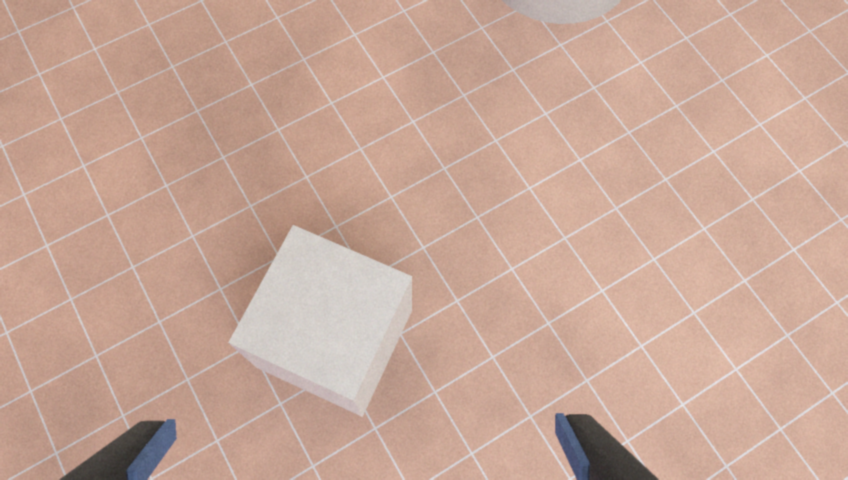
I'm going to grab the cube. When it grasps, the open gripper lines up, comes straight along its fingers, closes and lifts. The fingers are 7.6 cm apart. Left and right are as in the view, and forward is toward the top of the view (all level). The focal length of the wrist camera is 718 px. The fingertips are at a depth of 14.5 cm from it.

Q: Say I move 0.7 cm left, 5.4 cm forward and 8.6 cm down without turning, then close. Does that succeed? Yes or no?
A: Yes
